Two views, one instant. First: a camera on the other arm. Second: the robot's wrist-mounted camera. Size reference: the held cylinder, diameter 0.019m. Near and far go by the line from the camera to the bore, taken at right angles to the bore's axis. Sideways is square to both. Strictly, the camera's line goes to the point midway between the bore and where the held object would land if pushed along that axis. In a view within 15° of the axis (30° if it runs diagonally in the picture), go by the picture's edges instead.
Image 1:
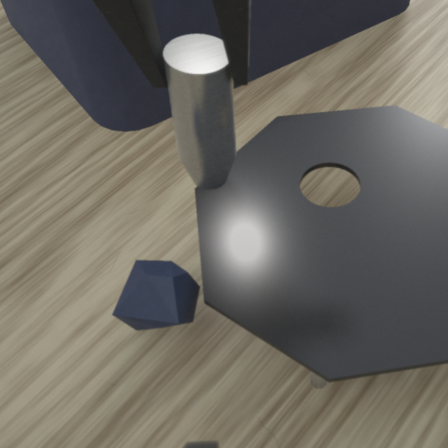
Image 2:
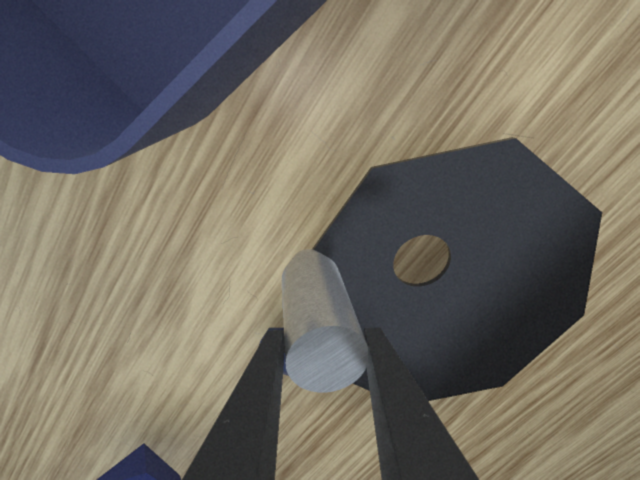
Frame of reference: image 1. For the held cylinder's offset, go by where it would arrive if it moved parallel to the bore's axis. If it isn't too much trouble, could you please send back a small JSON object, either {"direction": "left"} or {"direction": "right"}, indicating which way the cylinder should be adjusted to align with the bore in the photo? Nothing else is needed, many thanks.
{"direction": "right"}

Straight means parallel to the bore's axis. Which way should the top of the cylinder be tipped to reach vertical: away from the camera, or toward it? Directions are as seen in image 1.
toward

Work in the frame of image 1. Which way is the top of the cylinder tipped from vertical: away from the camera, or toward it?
away

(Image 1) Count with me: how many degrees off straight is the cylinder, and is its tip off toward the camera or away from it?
2 degrees, toward the camera.

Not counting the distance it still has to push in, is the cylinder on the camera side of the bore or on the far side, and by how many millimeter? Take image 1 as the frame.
On the far side, 6.1 mm.

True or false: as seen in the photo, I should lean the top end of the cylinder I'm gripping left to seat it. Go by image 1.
True
